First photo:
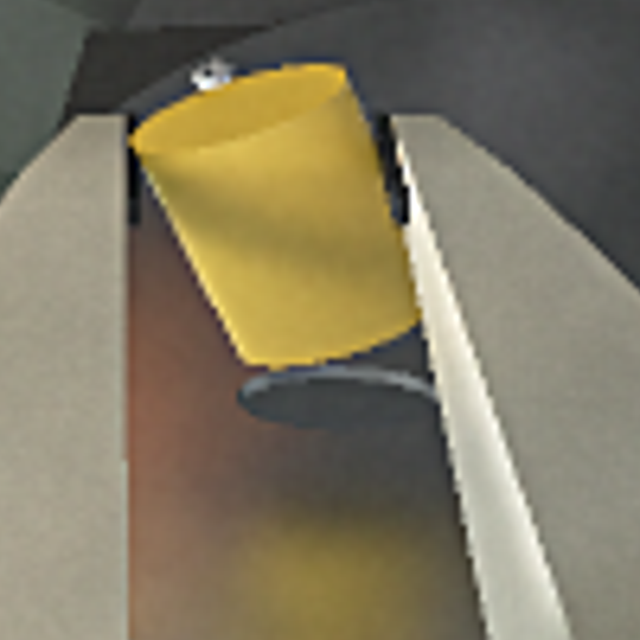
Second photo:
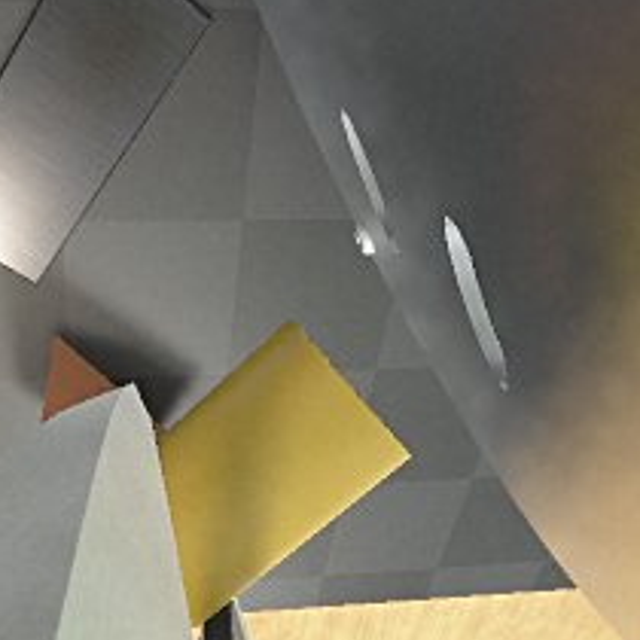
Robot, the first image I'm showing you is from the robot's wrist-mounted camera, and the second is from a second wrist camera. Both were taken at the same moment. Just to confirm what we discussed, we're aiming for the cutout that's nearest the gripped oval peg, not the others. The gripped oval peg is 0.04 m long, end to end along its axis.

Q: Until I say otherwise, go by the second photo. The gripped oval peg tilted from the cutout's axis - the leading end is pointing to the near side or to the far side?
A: near side

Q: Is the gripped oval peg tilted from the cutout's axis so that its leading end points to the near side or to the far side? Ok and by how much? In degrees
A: near side, 2°

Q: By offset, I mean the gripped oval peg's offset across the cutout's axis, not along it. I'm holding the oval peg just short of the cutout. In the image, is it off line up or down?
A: down

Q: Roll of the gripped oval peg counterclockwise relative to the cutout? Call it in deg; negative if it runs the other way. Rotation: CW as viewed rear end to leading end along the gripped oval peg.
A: 10

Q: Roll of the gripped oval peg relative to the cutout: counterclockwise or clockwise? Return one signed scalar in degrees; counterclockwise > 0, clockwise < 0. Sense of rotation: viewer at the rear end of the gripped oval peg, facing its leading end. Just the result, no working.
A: 10

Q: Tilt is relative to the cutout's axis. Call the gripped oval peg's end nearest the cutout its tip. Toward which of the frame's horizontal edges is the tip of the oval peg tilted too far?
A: Toward the top edge

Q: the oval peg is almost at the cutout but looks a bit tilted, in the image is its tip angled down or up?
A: its tip is angled up.

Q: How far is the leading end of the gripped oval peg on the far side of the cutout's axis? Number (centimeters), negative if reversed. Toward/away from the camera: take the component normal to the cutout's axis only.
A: -0.5
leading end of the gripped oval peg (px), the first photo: (337, 325)
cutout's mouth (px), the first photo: (337, 397)
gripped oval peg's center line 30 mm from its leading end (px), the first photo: (263, 166)
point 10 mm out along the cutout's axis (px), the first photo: (331, 344)
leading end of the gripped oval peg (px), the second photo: (354, 390)
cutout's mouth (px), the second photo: (478, 310)
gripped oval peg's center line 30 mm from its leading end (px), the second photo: (186, 533)
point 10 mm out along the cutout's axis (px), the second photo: (406, 347)
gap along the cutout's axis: 1.9 cm
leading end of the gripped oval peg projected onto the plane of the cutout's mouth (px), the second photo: (492, 319)
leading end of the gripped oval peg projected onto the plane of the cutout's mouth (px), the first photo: (348, 427)

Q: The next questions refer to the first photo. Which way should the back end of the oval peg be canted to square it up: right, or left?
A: It should be canted right.

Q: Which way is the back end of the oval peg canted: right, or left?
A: It's canted left.

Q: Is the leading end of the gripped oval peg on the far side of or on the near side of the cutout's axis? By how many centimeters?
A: near side, 0.5 cm

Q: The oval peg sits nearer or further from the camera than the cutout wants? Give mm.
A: Nearer, 5 mm.
